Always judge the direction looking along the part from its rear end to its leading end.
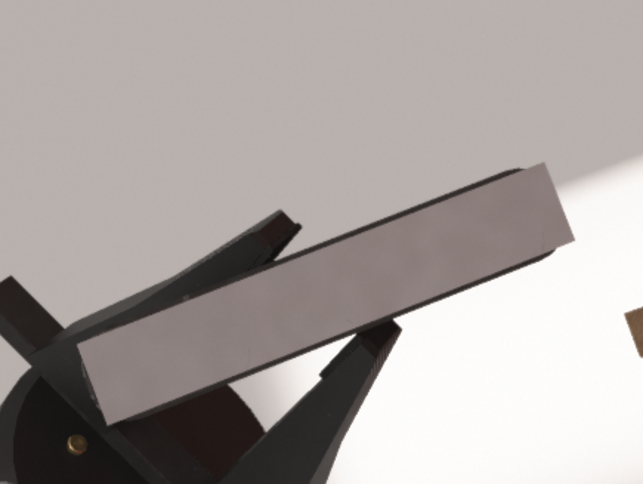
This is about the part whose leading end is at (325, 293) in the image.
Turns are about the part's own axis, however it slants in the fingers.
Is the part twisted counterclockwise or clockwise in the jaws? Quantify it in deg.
24° counterclockwise
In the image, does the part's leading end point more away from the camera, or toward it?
toward
